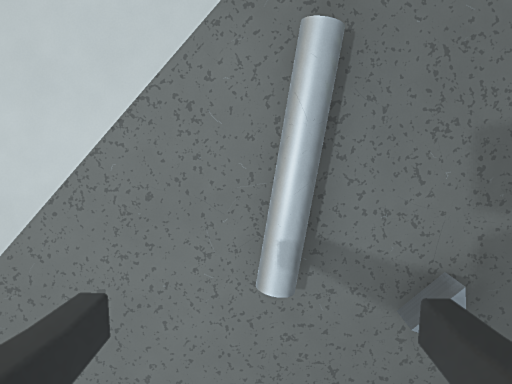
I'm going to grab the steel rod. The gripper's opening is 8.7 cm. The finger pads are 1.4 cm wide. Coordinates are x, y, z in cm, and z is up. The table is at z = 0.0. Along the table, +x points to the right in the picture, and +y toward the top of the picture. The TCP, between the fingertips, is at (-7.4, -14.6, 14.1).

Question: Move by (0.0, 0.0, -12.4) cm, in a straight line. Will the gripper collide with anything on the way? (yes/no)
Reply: no

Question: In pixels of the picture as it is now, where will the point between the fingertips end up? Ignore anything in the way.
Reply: (263, 220)

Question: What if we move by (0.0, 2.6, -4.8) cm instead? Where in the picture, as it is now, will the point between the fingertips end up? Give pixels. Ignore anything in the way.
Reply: (263, 199)

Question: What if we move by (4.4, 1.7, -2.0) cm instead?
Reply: (396, 240)

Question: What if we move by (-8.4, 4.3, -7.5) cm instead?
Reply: (89, 155)

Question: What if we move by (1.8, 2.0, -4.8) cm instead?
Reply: (306, 214)
